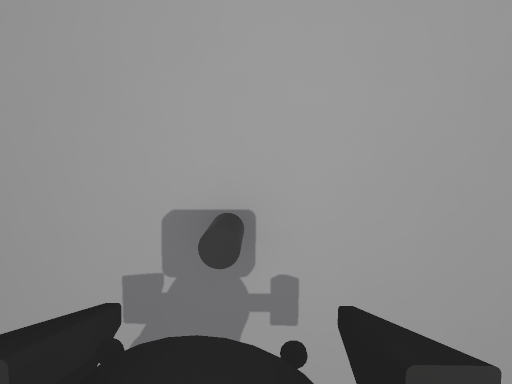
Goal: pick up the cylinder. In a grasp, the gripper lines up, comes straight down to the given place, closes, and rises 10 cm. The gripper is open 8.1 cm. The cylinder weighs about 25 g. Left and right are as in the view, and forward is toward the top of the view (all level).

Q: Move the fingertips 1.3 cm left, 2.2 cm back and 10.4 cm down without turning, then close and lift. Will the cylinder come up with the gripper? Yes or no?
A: No

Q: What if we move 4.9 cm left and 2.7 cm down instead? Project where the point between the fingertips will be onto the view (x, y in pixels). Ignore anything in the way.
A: (128, 286)
